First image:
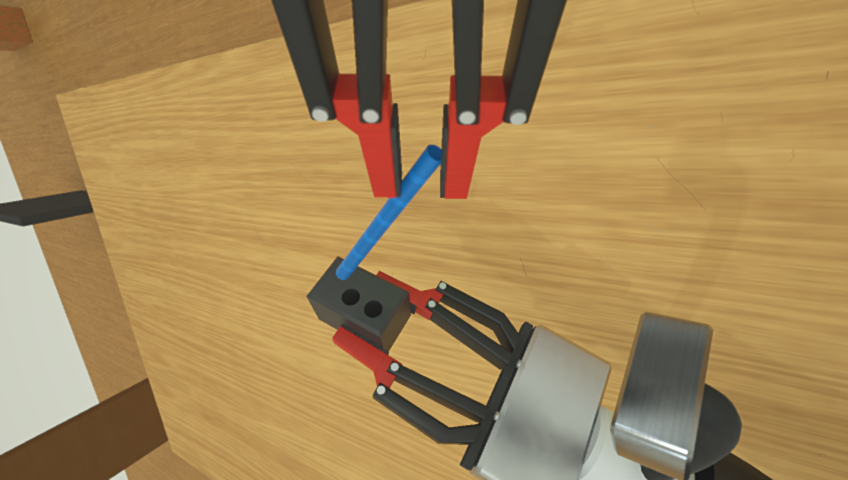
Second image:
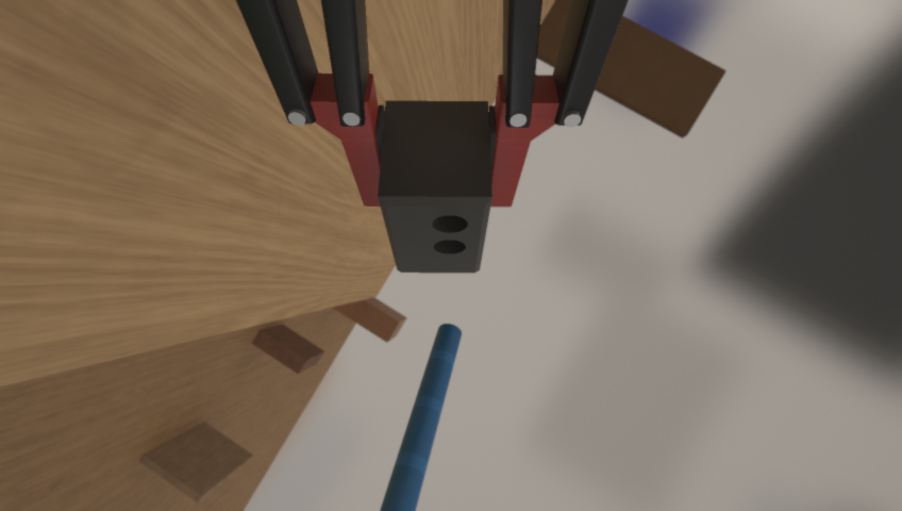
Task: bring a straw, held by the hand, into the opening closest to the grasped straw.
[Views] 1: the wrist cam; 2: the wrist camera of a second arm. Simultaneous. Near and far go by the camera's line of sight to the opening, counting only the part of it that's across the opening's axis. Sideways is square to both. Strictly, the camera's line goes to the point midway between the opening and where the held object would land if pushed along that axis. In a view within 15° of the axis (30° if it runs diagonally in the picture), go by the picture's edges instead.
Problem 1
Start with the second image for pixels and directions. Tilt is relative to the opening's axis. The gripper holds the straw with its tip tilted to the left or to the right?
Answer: The tip is tilted to the right.
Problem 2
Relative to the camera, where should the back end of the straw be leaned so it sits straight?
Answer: Away from the camera
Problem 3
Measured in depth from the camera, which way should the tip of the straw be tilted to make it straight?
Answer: Toward the camera
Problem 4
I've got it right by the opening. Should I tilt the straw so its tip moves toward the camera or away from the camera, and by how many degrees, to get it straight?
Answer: Tip toward the camera, 25°
